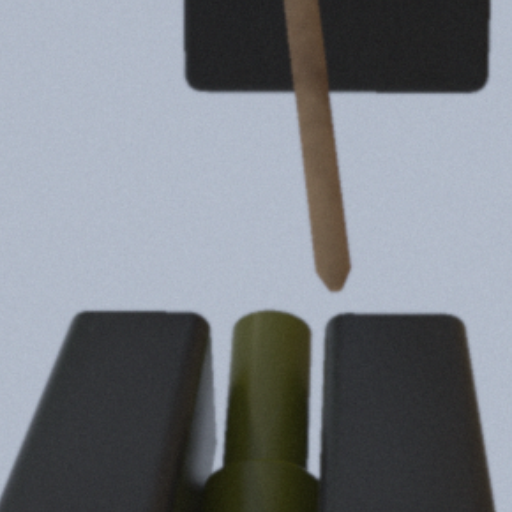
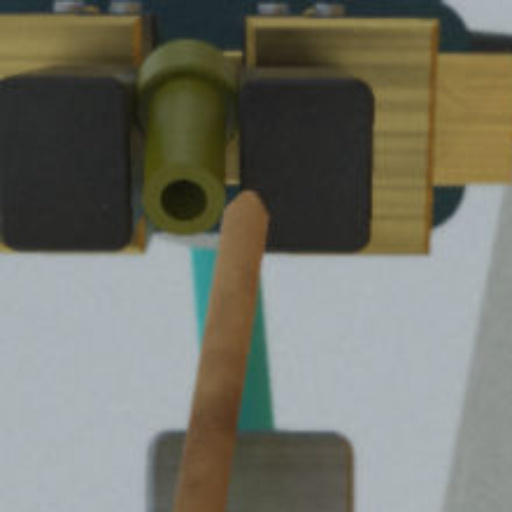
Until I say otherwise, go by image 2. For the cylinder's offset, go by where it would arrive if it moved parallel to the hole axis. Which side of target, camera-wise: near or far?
Near.

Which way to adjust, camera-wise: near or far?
Far.

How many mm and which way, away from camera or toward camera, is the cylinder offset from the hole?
7 mm toward the camera.

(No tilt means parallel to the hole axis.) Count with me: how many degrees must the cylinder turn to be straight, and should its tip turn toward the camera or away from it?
16 degrees, away from the camera.

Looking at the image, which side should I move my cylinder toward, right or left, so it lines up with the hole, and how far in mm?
Left, 6 mm

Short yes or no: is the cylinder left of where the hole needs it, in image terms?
No

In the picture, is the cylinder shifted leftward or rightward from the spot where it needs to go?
It's shifted rightward.

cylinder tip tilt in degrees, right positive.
7

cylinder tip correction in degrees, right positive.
-7

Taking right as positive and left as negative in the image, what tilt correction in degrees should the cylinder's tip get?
-7°
